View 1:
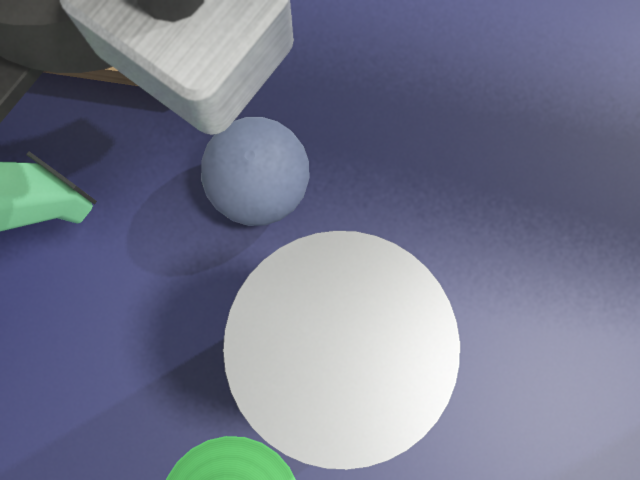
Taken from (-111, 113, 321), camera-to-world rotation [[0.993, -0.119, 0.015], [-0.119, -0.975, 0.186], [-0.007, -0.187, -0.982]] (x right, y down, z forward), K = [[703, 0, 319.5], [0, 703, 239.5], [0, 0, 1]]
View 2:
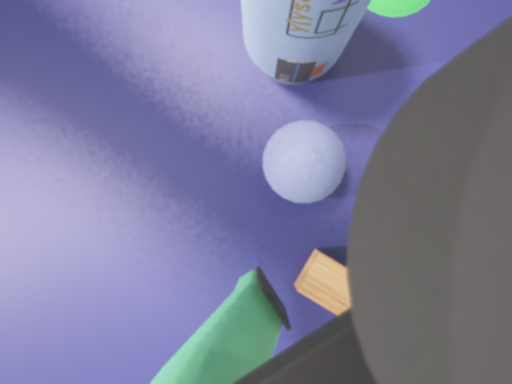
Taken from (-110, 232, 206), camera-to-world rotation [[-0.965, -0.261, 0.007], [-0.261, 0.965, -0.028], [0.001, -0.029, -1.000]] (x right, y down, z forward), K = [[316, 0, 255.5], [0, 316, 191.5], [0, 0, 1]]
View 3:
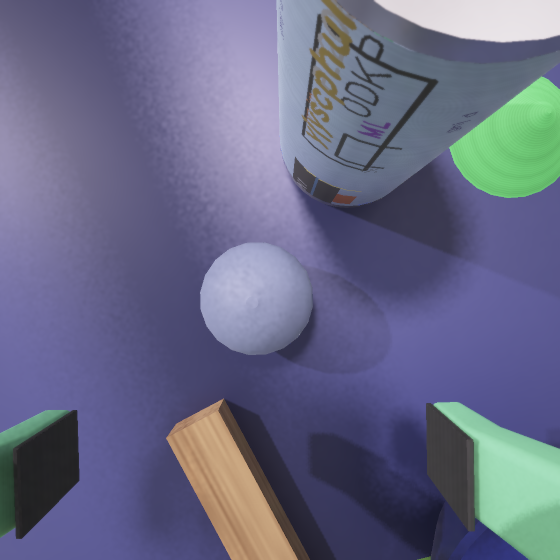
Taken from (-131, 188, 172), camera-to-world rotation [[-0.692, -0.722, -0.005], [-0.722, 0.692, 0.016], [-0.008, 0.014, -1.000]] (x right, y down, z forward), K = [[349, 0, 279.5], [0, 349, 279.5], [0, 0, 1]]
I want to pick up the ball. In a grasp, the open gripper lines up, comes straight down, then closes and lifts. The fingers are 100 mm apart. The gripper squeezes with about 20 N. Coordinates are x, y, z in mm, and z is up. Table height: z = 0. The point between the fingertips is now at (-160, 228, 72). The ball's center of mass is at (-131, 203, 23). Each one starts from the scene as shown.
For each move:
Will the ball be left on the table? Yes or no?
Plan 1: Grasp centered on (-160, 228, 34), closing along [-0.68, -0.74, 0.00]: Yes
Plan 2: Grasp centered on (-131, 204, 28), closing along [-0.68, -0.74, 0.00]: No
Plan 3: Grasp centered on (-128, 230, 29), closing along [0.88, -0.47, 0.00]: Yes
